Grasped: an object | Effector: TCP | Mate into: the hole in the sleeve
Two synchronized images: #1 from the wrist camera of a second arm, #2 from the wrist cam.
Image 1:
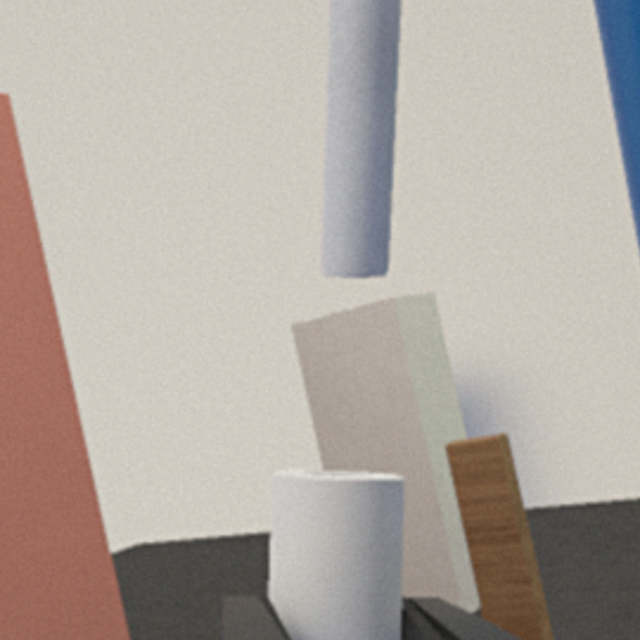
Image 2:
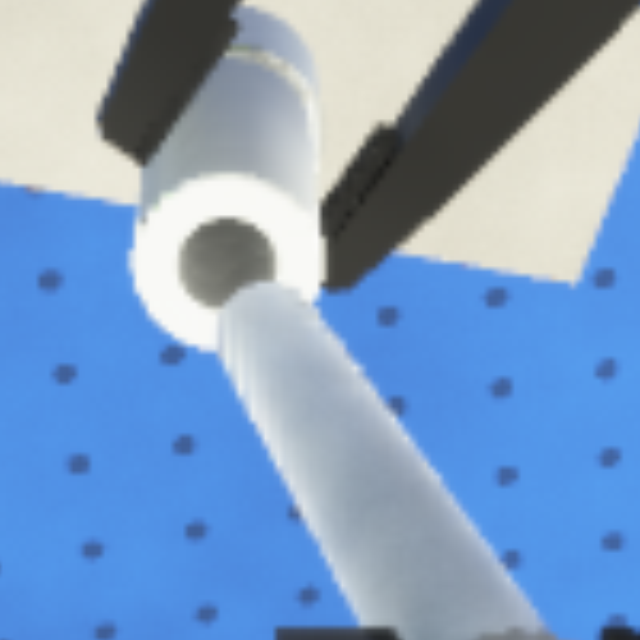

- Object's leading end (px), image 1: (354, 276)
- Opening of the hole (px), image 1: (337, 473)
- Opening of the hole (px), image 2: (227, 265)
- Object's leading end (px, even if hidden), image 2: (266, 331)
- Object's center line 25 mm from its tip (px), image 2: (318, 416)
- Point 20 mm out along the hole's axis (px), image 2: (226, 344)
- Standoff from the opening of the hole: 28 mm
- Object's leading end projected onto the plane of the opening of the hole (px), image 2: (262, 222)
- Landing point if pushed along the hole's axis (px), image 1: (348, 476)

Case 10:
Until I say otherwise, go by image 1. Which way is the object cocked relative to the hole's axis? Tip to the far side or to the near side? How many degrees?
11° to the far side

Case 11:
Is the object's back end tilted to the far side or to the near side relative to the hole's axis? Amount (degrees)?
11° to the near side

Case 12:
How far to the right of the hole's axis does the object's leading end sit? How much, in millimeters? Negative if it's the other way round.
2

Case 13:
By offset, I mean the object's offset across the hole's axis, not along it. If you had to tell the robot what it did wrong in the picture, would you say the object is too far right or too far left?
I'd say it's too far right.

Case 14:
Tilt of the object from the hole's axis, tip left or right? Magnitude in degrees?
1° left

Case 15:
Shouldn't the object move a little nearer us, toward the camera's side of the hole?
No

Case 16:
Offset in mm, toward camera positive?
5 mm

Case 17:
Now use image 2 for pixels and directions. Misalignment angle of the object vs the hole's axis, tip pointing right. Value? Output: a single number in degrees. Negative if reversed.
-9

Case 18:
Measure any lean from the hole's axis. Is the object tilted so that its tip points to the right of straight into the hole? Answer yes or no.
no
